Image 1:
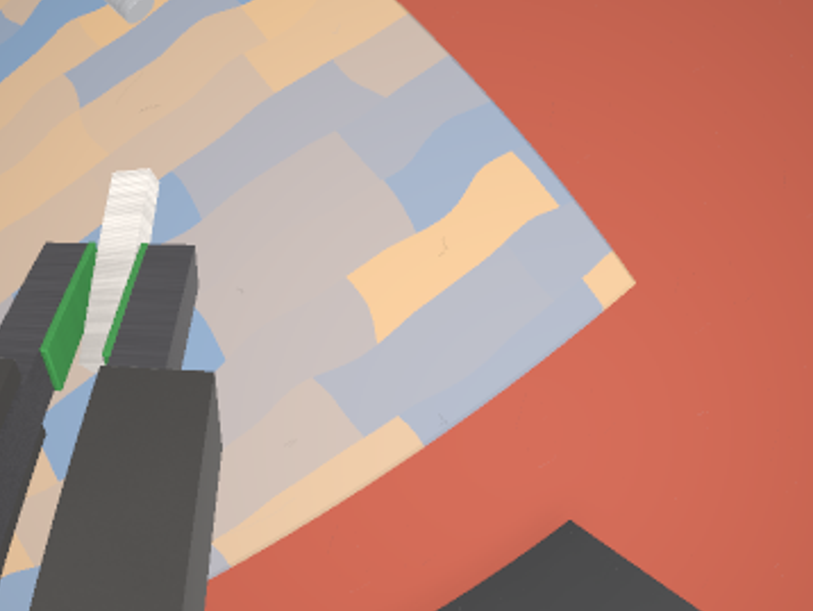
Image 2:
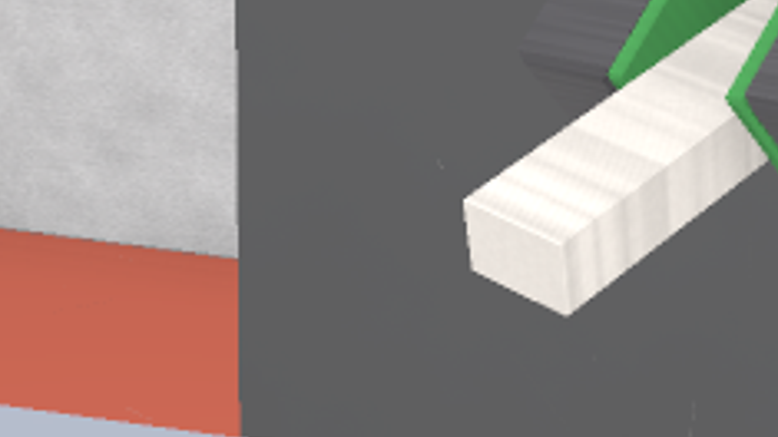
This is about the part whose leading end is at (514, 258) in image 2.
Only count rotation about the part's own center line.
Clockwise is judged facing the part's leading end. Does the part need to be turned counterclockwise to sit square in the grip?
yes
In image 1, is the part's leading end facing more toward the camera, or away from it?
away
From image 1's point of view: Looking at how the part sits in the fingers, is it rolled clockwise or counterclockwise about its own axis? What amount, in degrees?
10° counterclockwise
